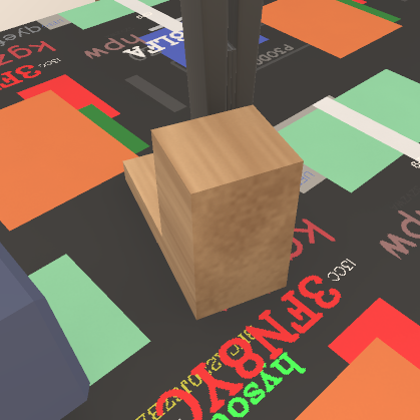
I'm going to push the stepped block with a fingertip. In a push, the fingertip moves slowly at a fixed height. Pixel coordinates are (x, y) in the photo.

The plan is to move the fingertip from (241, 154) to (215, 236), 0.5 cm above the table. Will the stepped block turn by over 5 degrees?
Yes.
